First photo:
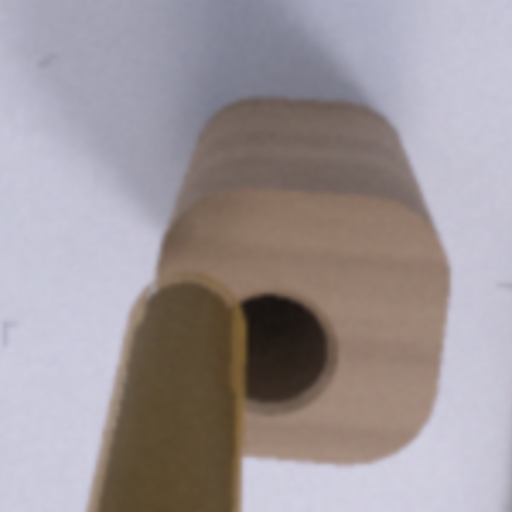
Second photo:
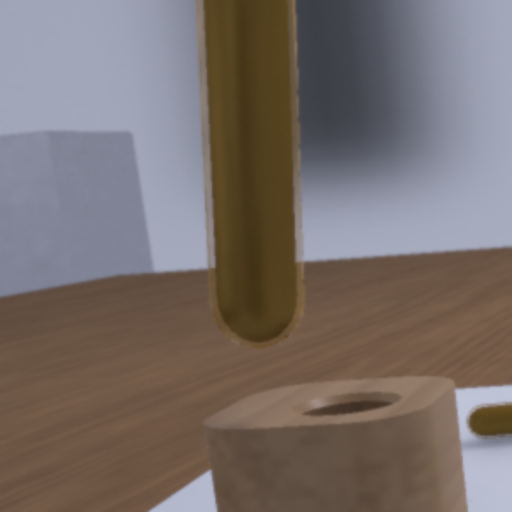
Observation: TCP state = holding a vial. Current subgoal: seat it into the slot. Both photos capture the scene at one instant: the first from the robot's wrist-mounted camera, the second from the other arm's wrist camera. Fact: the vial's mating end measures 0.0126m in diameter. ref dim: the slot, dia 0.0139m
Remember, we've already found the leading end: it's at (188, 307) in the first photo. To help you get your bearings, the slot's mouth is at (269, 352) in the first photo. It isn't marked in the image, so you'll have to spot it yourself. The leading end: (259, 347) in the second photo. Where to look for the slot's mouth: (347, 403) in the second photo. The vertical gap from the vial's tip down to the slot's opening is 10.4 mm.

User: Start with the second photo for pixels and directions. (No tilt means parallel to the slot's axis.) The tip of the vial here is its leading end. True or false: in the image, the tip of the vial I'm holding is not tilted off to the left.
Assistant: False
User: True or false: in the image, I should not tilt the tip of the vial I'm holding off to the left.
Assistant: True
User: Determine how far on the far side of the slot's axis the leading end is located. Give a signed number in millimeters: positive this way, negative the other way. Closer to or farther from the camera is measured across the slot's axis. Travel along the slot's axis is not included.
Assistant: -5.7
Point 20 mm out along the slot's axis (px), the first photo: (266, 418)
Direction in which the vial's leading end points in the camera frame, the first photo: [0.11, -0.40, 0.91]
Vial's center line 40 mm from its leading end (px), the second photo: (247, 45)
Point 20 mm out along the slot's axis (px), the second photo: (330, 266)
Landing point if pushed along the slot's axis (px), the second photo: (269, 420)
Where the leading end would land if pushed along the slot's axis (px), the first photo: (195, 279)
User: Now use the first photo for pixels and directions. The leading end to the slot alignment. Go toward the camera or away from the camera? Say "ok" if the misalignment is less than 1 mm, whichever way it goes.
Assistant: Away
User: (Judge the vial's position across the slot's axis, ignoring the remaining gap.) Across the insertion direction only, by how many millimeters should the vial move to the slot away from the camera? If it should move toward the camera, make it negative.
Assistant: +7.8 mm
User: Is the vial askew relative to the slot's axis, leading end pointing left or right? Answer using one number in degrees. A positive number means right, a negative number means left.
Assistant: -2.1
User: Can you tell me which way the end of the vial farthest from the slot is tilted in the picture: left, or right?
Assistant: Right
